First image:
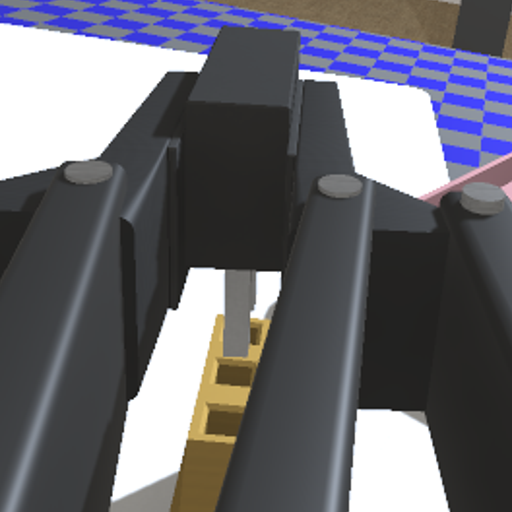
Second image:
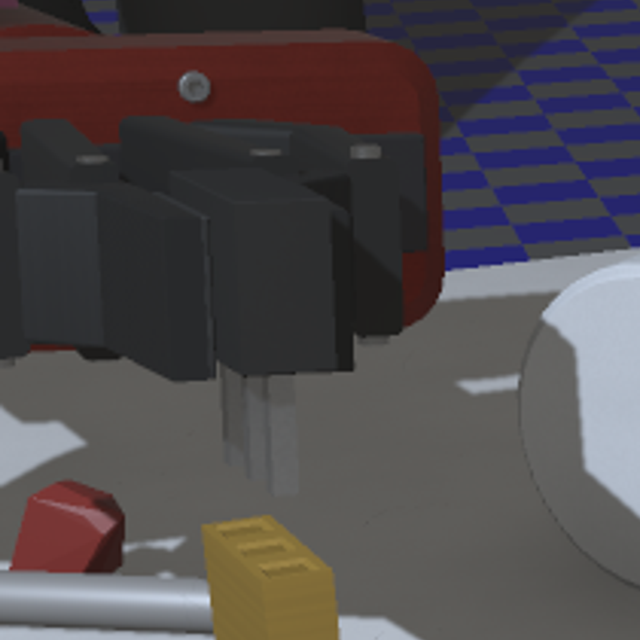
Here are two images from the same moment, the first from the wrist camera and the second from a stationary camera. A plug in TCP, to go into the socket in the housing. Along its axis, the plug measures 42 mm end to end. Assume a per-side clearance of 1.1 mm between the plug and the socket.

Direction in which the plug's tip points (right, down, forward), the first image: [-0.09, 0.92, 0.38]
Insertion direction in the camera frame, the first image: [-0.16, 0.93, 0.33]
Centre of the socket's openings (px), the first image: (234, 372)
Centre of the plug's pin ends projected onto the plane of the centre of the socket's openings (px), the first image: (237, 361)
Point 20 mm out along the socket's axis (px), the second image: (250, 411)
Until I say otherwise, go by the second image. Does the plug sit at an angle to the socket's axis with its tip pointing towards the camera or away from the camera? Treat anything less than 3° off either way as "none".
Towards
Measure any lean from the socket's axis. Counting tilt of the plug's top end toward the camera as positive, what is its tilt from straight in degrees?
-4°
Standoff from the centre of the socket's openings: 11.0 mm
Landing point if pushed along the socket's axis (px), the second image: (269, 552)
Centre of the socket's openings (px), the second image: (265, 547)
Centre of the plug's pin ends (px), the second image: (261, 477)
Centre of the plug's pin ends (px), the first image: (244, 304)
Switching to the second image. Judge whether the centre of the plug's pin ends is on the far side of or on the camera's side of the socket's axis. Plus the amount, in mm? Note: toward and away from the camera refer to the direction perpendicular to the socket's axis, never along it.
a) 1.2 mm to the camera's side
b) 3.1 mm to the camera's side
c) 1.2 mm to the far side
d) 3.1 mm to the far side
b
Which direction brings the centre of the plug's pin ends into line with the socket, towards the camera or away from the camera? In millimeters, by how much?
Away, 3.1 mm
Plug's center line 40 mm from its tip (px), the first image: (251, 72)
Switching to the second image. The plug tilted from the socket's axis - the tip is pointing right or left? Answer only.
Left
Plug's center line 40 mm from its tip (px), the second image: (248, 196)
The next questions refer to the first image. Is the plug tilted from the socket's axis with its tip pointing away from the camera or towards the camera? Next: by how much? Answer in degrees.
Away, 3°
